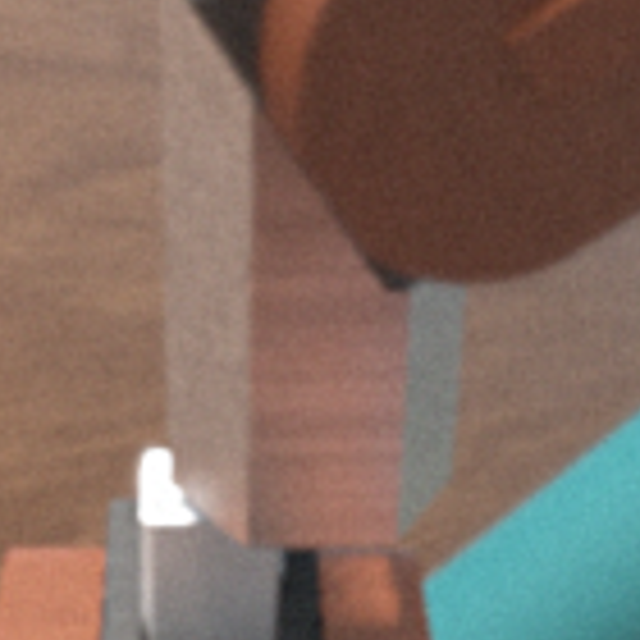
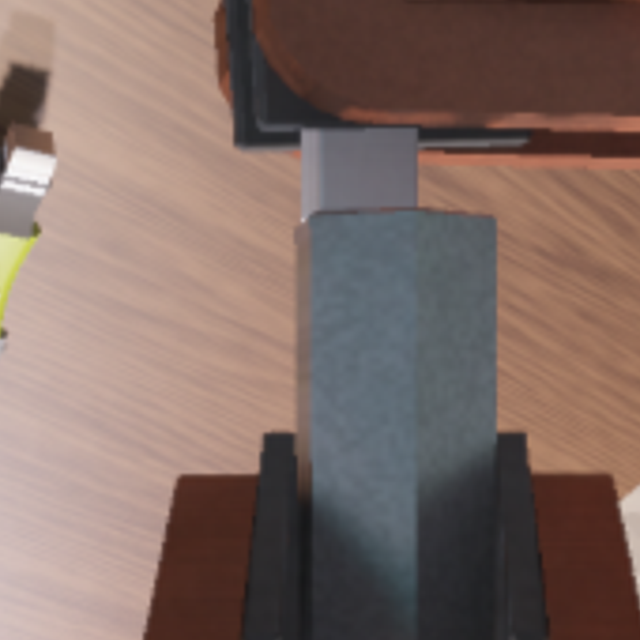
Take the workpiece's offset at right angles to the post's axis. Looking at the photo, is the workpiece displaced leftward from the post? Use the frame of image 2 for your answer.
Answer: No
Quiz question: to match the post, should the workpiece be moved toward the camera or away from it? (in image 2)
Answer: Away from it
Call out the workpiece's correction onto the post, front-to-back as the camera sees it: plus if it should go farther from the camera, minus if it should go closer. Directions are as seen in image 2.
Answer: +4.1 mm
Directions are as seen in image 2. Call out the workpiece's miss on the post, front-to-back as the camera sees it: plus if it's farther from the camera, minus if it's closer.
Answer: -4.1 mm
